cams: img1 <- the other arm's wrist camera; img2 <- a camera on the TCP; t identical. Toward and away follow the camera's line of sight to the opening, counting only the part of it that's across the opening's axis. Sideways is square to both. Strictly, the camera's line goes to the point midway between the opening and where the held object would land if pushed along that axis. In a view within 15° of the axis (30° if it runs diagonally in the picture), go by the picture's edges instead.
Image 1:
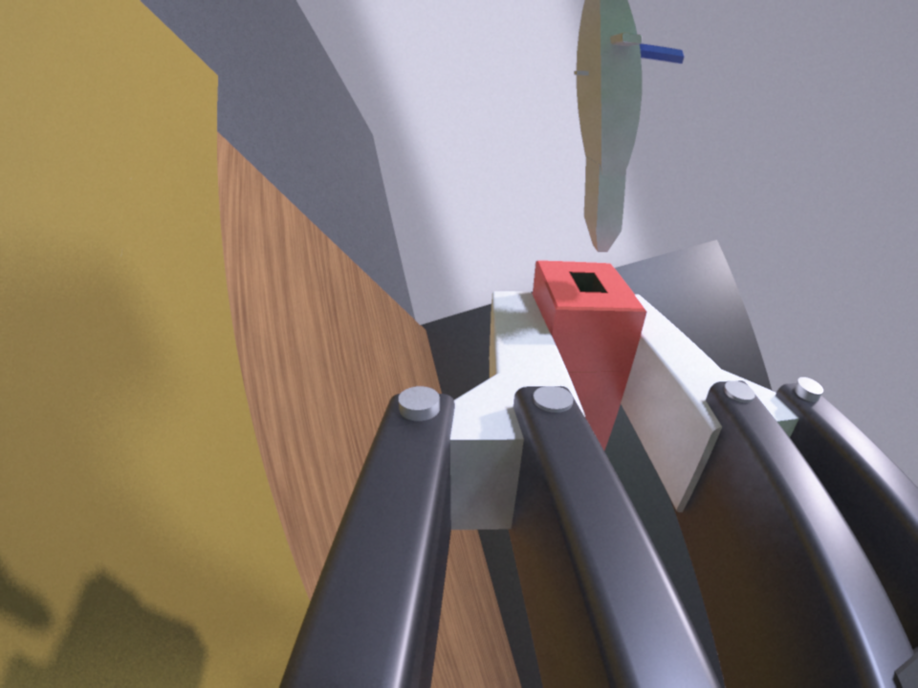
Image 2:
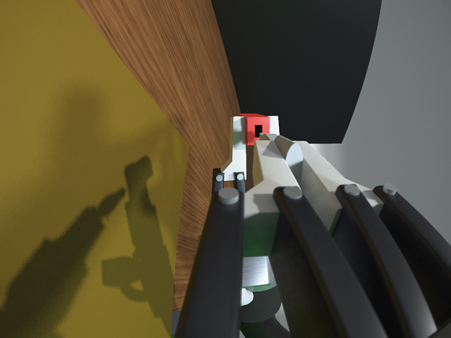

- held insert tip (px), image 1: [599, 248]
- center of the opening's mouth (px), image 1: [587, 281]
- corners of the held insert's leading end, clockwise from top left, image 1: [592, 245], [602, 245], [607, 252], [597, 252]
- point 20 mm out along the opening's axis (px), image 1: [602, 174]
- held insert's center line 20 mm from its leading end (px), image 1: [606, 129]
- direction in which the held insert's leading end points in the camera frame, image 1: [0.07, 0.81, 0.58]
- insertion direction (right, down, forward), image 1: [0.00, 0.82, 0.57]
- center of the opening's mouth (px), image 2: [258, 131]
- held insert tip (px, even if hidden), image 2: [261, 137]
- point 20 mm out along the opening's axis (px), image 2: [266, 135]
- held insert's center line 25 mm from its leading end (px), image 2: [269, 145]
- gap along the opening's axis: 7.8 mm
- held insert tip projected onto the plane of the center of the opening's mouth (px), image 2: [258, 135]
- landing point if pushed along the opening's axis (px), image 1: [593, 289]

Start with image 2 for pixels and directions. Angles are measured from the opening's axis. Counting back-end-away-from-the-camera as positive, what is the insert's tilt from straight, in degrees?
-3 degrees

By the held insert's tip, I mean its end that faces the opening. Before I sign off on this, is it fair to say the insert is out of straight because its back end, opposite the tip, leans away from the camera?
No

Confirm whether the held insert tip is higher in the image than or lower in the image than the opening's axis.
lower

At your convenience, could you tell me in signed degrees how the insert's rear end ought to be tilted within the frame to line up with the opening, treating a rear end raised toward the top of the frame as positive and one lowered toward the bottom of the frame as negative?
+3°

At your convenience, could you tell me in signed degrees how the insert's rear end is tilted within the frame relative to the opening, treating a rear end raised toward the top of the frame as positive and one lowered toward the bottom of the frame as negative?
-3°

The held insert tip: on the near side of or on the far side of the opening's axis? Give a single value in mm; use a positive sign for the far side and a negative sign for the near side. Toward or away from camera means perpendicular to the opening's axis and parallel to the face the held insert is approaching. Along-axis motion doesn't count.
1.8

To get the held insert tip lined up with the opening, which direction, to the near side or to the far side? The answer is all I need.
near side
